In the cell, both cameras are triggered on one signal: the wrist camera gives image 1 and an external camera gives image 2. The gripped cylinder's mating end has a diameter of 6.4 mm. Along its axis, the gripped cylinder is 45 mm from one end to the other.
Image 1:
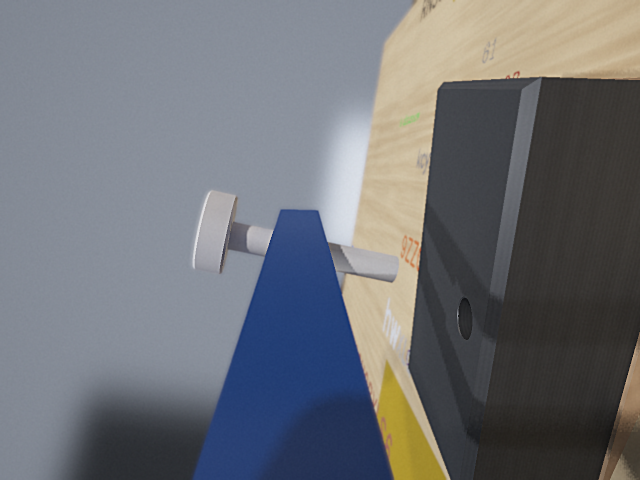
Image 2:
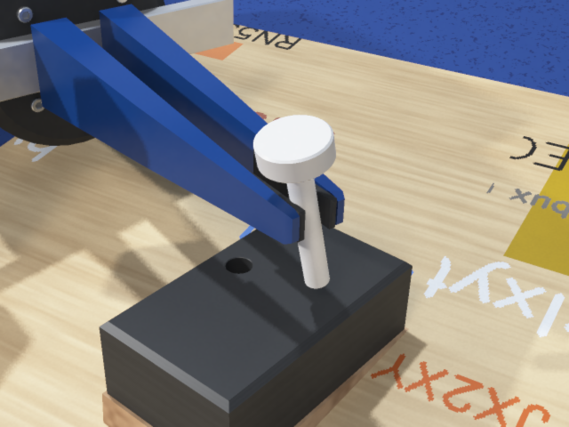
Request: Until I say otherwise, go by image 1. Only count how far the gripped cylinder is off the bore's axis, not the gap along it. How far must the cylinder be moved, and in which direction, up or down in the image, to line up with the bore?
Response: 10 mm down

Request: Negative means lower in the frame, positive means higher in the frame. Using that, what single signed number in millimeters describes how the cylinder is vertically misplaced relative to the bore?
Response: +10 mm

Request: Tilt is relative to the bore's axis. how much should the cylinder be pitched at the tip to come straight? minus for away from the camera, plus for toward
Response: +7°

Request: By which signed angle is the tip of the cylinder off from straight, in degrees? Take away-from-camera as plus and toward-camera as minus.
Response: +7°

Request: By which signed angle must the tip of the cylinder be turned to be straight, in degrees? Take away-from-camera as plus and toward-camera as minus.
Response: -7°

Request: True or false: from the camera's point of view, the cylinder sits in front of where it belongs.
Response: False

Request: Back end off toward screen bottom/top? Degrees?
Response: Toward screen top, 10°

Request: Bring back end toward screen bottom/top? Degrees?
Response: Toward screen bottom, 10°

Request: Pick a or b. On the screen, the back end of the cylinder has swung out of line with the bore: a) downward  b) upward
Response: b
